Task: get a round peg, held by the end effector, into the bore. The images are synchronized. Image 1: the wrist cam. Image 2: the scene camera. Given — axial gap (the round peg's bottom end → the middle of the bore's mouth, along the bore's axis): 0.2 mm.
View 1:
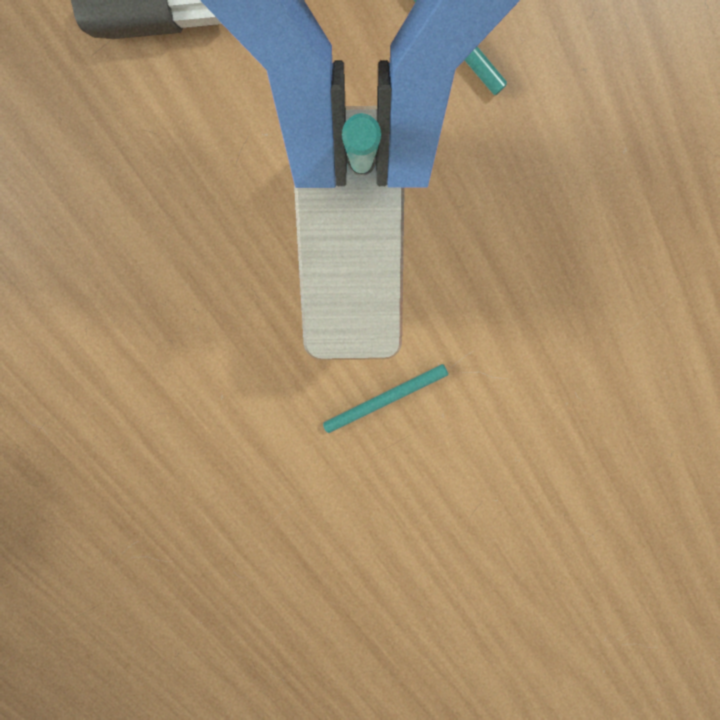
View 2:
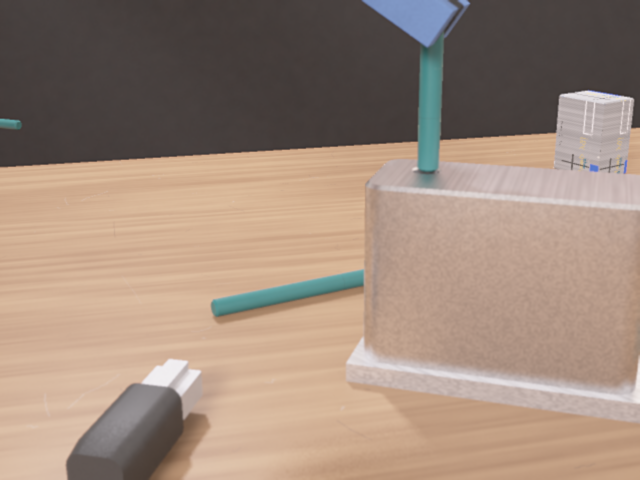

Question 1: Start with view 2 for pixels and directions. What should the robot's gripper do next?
It's lined up and straight, so guide it straight in.
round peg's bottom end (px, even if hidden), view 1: [361, 161]
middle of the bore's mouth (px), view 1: [361, 160]
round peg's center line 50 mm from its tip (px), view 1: [361, 140]
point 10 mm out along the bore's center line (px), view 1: [361, 157]
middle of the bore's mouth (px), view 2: [426, 170]
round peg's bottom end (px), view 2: [427, 170]
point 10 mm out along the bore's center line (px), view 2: [427, 132]
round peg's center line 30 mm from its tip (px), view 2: [431, 52]
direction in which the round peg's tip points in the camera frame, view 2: [0.01, 0.95, 0.32]
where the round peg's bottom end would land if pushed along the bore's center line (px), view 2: [427, 170]
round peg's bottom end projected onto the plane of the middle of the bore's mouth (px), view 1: [361, 161]
